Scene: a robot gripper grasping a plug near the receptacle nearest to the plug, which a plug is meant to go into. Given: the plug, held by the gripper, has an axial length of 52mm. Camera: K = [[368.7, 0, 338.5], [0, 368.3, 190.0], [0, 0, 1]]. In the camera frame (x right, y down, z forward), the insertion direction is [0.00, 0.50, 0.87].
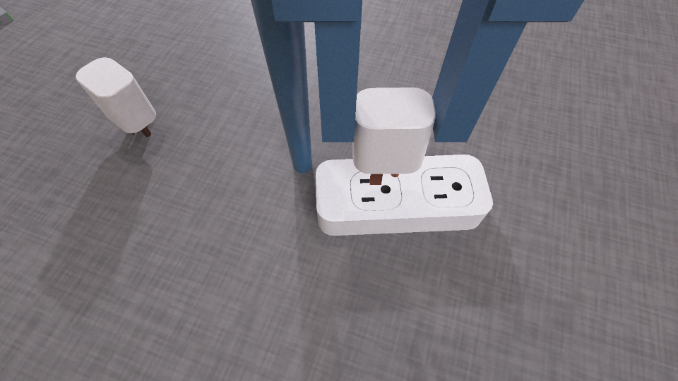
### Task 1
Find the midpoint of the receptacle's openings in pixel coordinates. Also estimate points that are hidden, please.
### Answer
(375, 189)
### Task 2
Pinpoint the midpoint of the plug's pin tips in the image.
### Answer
(384, 174)
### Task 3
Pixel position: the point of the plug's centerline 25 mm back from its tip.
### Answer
(388, 146)
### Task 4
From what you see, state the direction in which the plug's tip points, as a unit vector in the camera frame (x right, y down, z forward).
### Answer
[0.02, 0.53, 0.85]
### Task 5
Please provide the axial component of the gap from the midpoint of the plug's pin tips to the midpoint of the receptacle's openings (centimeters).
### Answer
1.85
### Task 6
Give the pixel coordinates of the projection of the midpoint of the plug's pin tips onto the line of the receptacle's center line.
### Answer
(378, 173)
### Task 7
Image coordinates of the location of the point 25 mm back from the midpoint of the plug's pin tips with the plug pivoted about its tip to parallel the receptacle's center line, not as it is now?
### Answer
(389, 147)
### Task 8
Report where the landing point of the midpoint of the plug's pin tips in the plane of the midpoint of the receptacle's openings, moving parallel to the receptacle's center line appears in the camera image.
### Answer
(380, 190)
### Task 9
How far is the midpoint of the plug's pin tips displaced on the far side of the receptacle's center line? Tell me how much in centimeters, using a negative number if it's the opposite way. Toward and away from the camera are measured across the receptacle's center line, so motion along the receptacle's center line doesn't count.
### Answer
-0.02
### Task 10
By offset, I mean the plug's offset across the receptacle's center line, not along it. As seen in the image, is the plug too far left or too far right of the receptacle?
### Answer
Too far right
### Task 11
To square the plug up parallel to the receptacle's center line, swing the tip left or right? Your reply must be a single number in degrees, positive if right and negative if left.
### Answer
-1
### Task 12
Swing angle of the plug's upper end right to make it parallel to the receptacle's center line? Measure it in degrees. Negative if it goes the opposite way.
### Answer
1
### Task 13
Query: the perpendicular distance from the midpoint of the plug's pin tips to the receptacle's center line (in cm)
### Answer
0.30
